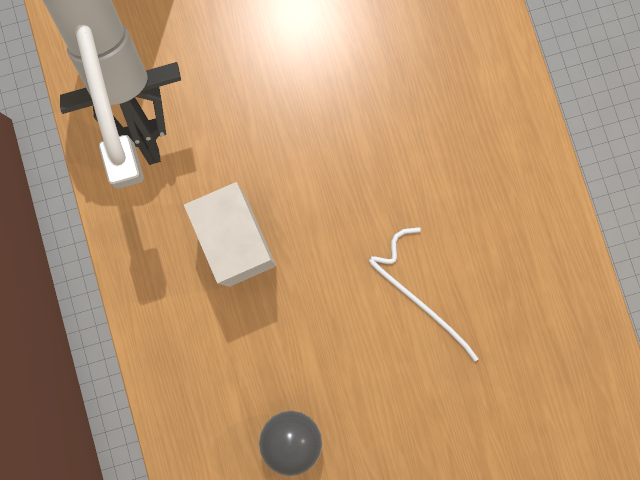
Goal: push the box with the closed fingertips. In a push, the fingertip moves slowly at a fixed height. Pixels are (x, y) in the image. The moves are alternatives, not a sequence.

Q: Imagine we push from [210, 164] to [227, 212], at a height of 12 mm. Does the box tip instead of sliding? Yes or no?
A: No

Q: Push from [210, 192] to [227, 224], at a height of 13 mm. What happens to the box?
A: It slides along with almost no turn.
